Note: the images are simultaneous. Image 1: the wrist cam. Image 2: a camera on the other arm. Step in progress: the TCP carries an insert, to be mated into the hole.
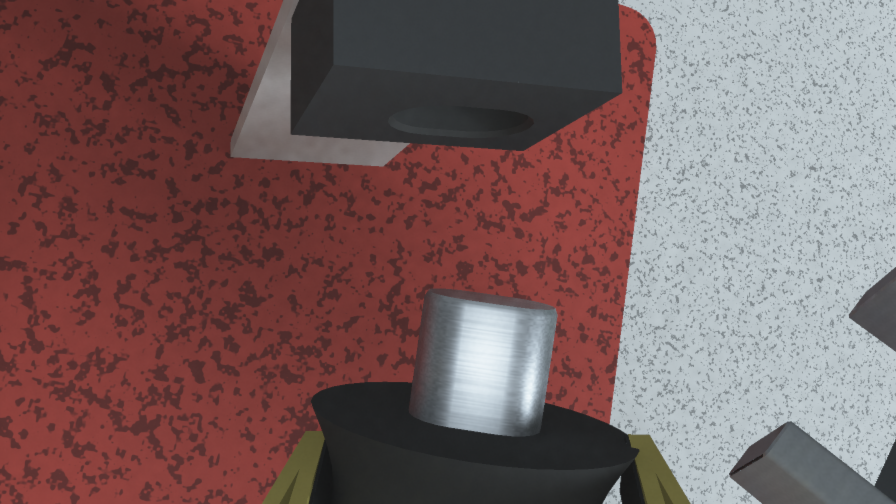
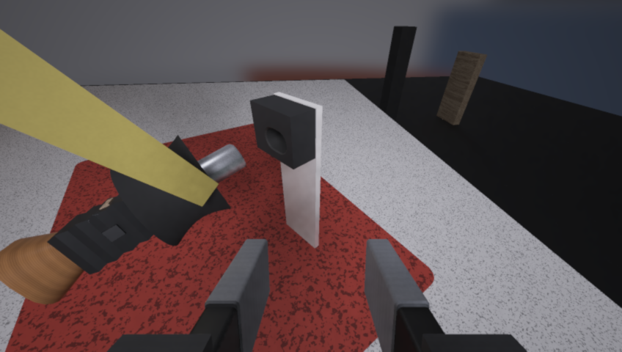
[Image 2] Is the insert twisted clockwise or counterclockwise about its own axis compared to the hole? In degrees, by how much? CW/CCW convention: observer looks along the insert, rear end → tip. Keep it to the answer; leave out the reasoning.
Counterclockwise, 21 deg
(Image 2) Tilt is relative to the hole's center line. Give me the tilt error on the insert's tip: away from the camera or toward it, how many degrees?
Toward the camera, 11°
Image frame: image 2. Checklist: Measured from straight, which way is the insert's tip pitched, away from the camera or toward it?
The tip is pitched 11° toward the camera.
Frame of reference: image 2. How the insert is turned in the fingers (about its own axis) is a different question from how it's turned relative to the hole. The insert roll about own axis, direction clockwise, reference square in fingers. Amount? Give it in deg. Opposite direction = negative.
-1
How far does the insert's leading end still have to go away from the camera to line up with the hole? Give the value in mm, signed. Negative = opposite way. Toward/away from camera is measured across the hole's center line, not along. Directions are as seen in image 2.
+5
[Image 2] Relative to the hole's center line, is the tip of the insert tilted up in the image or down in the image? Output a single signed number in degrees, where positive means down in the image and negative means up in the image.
-9
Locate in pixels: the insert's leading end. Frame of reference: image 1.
(491, 298)
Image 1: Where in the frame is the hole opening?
(461, 122)
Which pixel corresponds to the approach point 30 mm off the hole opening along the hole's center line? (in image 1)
(464, 287)
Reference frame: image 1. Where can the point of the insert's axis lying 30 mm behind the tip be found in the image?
(467, 465)
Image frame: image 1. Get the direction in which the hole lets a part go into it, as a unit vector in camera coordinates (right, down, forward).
[-0.02, -0.99, 0.13]
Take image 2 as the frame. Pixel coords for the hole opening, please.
(275, 140)
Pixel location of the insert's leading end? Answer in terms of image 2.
(237, 154)
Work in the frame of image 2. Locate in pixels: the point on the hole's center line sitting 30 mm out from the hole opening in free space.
(238, 155)
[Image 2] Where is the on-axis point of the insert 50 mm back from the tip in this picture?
(157, 201)
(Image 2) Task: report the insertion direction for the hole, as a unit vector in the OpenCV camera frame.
[0.70, -0.40, 0.59]
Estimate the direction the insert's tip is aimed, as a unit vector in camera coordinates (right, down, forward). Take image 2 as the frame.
[0.74, -0.54, 0.39]
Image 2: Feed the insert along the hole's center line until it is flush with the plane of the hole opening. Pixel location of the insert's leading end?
(278, 139)
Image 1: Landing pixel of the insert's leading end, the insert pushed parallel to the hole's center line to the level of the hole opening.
(487, 120)
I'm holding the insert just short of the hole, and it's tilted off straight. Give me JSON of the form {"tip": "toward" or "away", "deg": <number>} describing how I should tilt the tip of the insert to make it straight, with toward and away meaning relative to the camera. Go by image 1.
{"tip": "away", "deg": 11}
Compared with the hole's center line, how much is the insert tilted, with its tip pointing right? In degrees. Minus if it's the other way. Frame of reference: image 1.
+9
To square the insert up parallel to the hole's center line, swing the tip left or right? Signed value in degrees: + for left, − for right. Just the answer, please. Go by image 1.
+9
